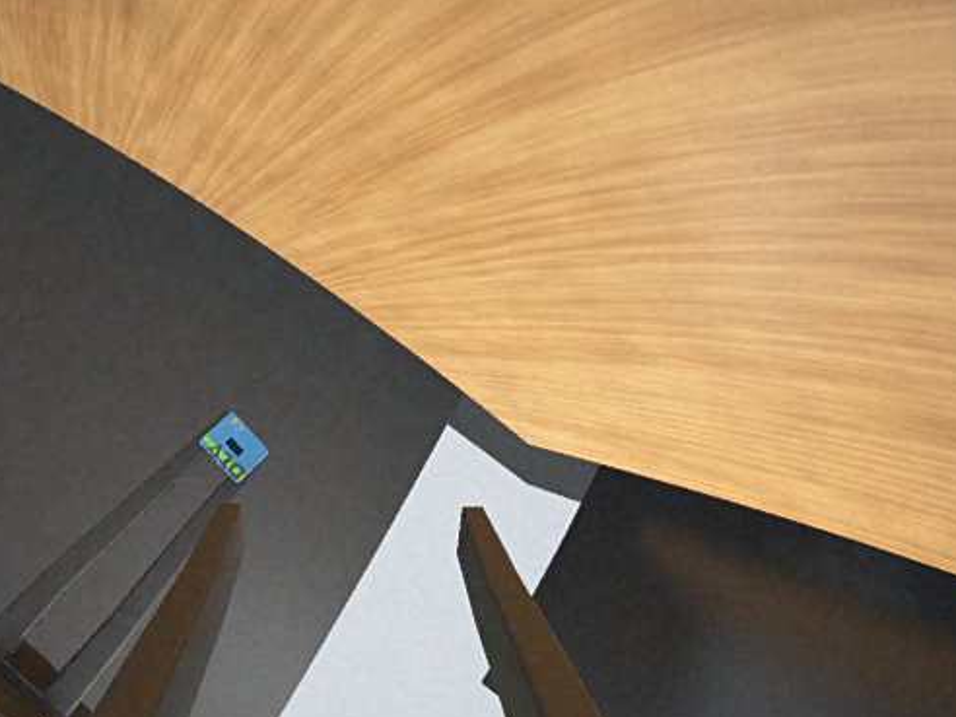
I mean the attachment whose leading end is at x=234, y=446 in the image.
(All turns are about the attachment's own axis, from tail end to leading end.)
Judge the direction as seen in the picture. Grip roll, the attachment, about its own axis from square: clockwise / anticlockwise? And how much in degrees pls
Clockwise, 3 degrees
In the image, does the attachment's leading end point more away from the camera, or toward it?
Toward
